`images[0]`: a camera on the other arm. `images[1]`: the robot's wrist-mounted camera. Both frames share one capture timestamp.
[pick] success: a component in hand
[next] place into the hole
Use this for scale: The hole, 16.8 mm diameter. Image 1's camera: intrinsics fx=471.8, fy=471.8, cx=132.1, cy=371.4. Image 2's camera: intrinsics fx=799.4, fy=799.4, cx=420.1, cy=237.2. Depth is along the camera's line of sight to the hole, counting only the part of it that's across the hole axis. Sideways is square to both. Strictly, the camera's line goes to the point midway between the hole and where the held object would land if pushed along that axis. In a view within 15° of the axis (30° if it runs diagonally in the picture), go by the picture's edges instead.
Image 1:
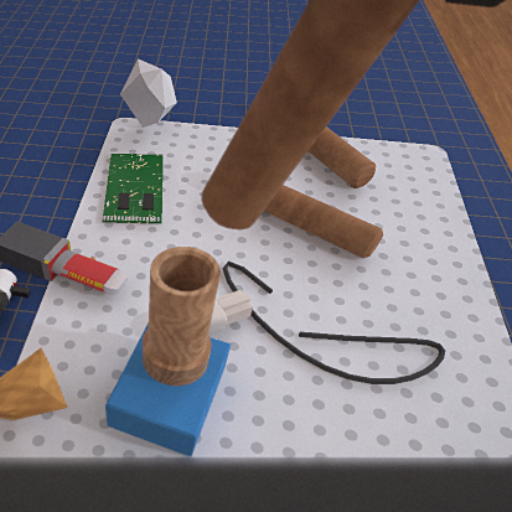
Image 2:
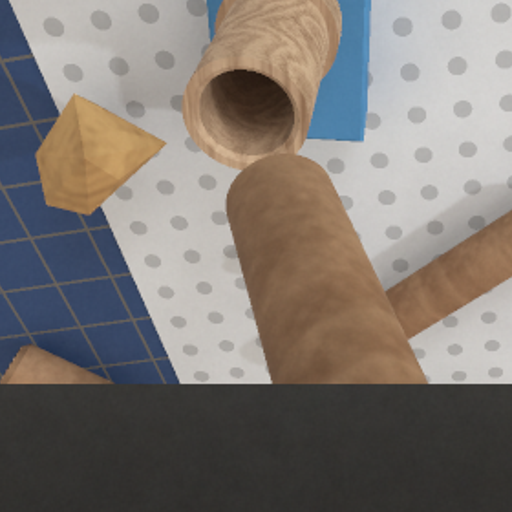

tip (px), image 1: (225, 211)
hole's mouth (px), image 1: (185, 270)
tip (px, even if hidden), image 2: (278, 194)
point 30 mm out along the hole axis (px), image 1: (195, 185)
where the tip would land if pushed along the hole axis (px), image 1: (213, 277)
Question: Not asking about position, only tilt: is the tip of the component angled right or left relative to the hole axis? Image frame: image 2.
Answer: left
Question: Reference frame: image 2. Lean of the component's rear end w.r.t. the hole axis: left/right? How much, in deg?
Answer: right, 18°
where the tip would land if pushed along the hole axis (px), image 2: (298, 119)
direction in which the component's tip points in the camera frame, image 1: [-0.30, 0.43, 0.85]
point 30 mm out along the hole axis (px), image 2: (209, 210)
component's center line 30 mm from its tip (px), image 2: (325, 322)
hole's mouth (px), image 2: (245, 116)
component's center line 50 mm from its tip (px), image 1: (355, 10)
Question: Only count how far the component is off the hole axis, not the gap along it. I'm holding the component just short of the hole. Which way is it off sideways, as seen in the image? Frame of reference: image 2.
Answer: Right.
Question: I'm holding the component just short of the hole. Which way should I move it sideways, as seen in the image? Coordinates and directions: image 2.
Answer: Left.
